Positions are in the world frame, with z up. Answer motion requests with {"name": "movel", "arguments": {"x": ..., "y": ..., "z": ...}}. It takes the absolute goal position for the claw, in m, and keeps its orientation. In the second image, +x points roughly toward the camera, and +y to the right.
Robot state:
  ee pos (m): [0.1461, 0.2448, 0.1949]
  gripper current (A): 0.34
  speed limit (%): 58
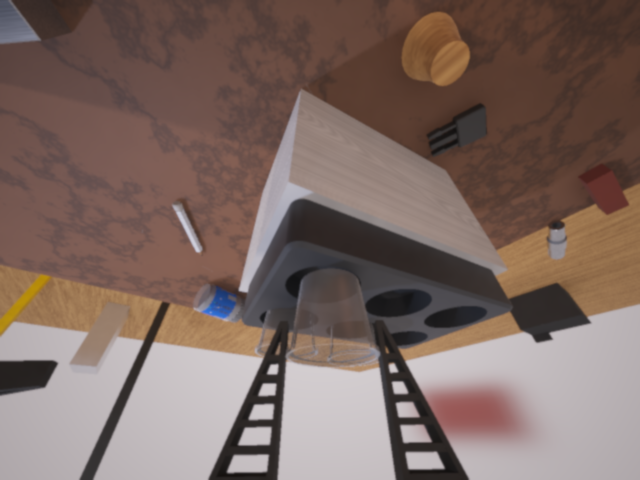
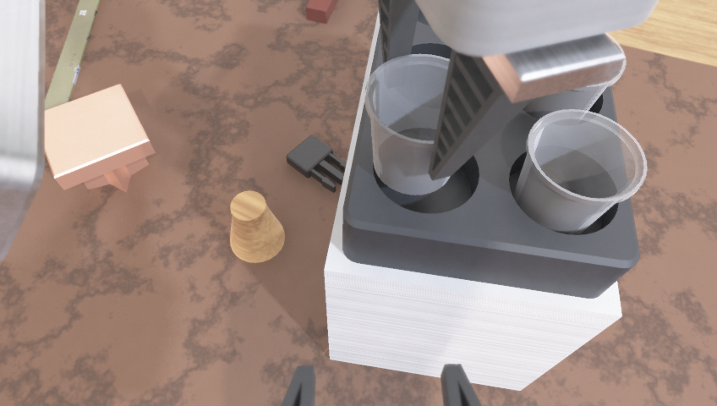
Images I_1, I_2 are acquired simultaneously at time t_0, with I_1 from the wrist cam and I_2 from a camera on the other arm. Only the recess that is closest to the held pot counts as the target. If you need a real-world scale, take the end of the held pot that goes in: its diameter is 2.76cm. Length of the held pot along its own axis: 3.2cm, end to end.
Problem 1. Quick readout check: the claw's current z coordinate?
0.1949

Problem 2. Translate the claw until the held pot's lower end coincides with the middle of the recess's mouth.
{"name": "movel", "arguments": {"x": 0.1472, "y": 0.2496, "z": 0.1941}}

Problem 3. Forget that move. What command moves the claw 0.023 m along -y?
{"name": "movel", "arguments": {"x": 0.1461, "y": 0.2218, "z": 0.1949}}
